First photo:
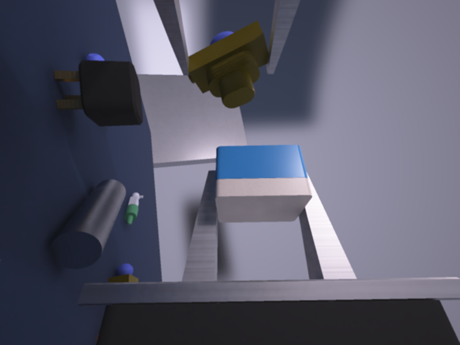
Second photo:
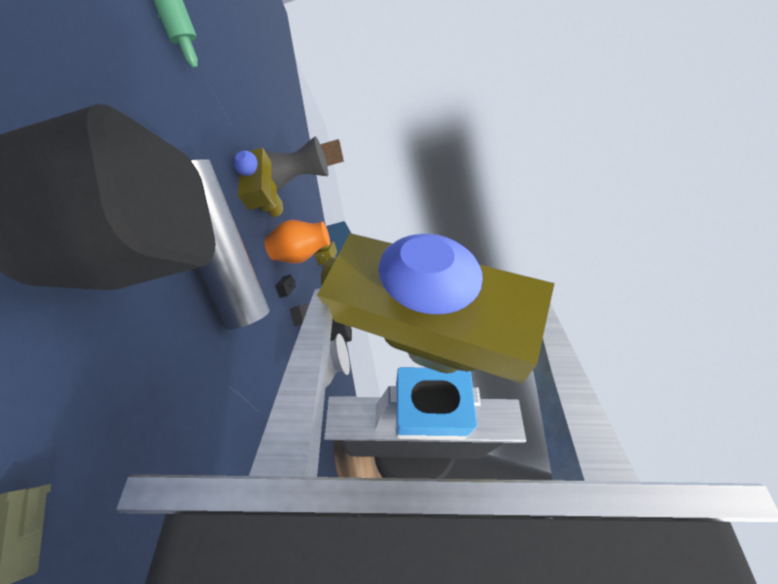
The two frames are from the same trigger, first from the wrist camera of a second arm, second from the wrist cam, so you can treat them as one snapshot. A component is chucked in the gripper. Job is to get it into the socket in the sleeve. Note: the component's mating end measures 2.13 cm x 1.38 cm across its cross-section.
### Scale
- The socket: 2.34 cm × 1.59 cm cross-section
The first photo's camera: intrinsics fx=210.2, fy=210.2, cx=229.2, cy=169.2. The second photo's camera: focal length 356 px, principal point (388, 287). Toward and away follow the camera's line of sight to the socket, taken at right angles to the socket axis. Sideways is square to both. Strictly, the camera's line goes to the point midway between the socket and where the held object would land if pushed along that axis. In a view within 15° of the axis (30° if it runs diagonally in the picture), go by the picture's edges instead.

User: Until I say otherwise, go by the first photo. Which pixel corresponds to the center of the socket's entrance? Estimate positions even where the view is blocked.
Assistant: (255, 163)

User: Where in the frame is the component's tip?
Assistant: (238, 98)

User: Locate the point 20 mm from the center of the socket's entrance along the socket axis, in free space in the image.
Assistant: (252, 133)

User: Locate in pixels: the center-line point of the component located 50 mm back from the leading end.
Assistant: (225, 49)

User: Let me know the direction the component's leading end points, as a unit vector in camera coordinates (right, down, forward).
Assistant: [0.18, 0.87, -0.47]

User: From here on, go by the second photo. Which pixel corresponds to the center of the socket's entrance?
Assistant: (435, 396)

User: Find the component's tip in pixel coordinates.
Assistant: (436, 351)

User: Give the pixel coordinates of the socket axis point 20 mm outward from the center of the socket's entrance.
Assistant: (441, 382)

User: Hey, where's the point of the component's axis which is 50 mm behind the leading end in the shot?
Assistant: (429, 283)

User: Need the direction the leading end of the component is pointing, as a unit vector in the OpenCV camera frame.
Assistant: [0.15, 0.48, 0.87]

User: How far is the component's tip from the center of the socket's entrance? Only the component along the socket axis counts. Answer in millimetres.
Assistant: 50.2 mm

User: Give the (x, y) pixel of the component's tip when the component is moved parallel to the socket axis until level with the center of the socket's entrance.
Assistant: (422, 393)

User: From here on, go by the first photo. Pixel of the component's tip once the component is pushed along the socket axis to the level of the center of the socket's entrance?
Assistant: (242, 165)

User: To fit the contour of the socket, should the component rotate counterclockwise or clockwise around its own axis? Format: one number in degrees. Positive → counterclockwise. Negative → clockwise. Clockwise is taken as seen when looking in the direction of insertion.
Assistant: 22

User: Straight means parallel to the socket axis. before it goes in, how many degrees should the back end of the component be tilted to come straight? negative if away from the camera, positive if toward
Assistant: -5°

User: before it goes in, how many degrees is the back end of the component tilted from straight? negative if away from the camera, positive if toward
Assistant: +5°

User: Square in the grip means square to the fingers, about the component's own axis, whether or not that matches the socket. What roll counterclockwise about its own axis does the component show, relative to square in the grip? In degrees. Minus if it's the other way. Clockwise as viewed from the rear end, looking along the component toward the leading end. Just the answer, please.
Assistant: -21

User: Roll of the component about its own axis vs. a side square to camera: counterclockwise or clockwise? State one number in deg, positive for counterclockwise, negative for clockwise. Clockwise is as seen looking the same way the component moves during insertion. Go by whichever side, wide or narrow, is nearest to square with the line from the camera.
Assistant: -8

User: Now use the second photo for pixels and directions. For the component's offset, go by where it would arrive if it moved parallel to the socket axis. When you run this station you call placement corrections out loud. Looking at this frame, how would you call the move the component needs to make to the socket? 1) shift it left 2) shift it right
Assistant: 2

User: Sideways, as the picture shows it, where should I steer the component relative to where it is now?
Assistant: Further right
